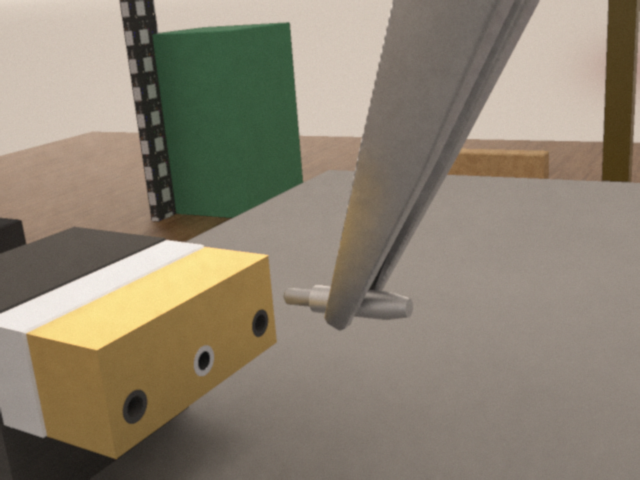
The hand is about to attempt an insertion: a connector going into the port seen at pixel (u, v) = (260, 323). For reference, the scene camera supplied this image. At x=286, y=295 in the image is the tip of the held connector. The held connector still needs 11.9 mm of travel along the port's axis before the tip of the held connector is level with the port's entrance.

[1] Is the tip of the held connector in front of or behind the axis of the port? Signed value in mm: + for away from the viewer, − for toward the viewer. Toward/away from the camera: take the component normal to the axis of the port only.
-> -5.1
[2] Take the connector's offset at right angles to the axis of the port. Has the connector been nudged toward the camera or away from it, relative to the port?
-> Toward it
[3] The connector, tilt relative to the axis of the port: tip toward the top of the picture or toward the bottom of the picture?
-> down
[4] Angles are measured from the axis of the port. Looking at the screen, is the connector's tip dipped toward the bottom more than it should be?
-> Yes
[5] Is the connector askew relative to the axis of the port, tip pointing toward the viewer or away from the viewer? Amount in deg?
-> 0 deg
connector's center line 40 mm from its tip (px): x=398, y=306
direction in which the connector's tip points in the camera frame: [-0.86, -0.05, 0.50]
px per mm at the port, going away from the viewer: 1.7
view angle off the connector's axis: 58 deg
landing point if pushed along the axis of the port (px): x=257, y=291
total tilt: 3 deg
